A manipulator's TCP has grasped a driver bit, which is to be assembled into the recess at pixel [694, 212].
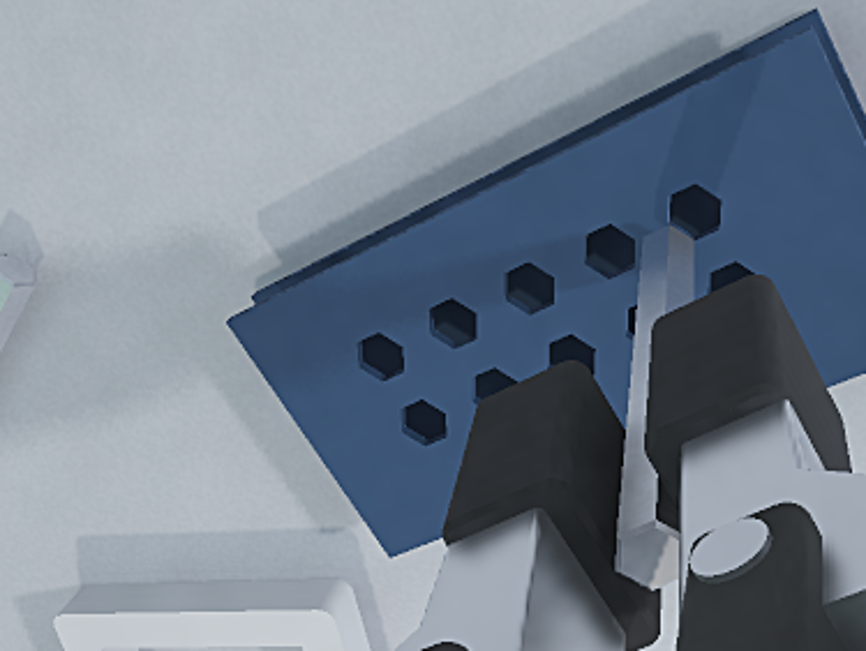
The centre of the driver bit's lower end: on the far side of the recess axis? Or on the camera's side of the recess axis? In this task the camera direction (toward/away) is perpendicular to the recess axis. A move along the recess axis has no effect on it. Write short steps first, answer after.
Tip at (667, 251), recess at (694, 212)
Gap along the axis ≈ 2.6 mm
Pushed straight in, it lands at (671, 241)
Its miss has a component of 34.8 px away from the camera
Scale that way ≈ 9.21 px/mm
Offset = 34.8 / 9.21 = 3.8 mm
Final answer: Far side

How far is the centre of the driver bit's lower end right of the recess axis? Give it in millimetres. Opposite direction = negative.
-1.1

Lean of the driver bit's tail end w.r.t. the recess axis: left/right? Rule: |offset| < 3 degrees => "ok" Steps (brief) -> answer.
Tip at (667, 251)
50 mm back along its center line: (655, 515)
If it were straight, that would be at (566, 509)
The difference has a component of 85.2 px right
At about 13.86 px/mm, that's 85.2 / 13.86 = 6.1 mm
Its tail end leans asin(6.1 / 50) = 7° that way, so its tip points left
Final answer: Right

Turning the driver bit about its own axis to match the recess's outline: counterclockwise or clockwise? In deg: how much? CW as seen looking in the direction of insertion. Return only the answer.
Counterclockwise, 1 degree

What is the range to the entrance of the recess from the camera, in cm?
14.8 cm

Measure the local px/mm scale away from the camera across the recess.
9.3

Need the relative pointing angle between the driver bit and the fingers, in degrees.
0 degrees

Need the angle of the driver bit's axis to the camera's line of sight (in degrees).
22 degrees

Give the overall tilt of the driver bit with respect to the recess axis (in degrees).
7 degrees
